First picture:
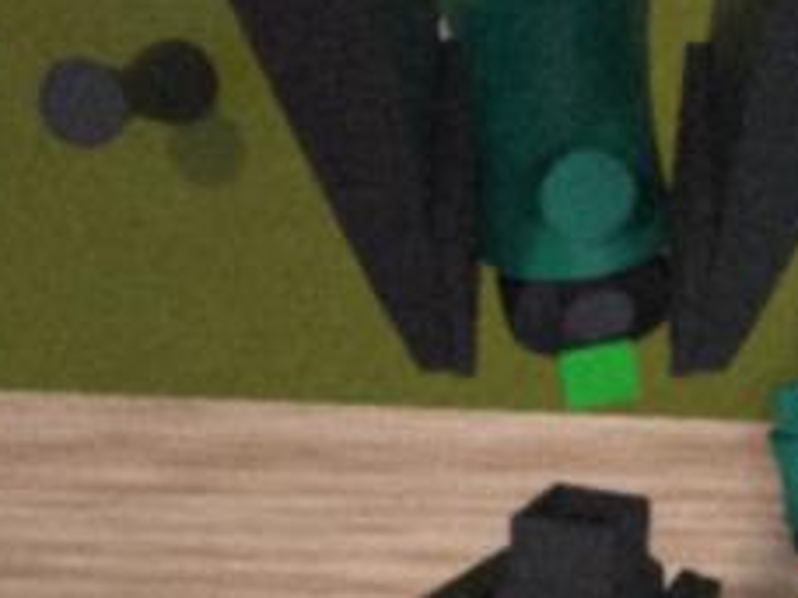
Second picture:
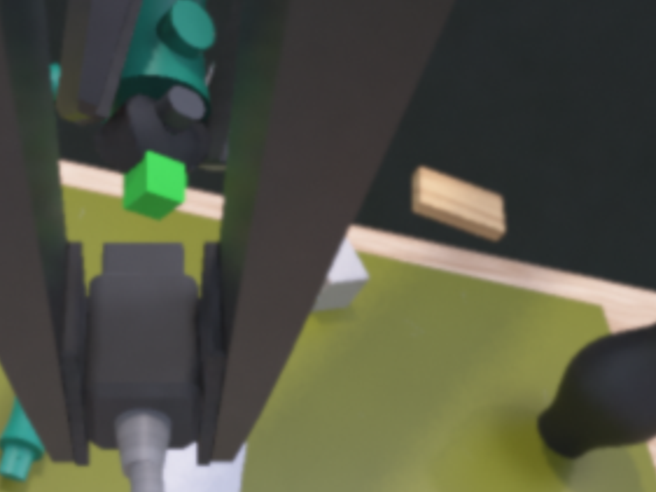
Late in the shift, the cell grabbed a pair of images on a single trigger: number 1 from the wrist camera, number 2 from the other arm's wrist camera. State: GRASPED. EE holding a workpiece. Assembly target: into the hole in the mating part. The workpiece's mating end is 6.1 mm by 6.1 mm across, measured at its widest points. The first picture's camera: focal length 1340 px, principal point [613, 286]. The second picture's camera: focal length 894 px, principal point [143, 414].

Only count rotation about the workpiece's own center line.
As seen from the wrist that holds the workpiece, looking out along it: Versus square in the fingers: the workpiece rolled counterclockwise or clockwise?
counterclockwise
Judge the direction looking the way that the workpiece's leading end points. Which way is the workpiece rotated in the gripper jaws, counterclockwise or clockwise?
counterclockwise
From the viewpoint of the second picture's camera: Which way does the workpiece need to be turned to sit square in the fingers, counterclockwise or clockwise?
counterclockwise
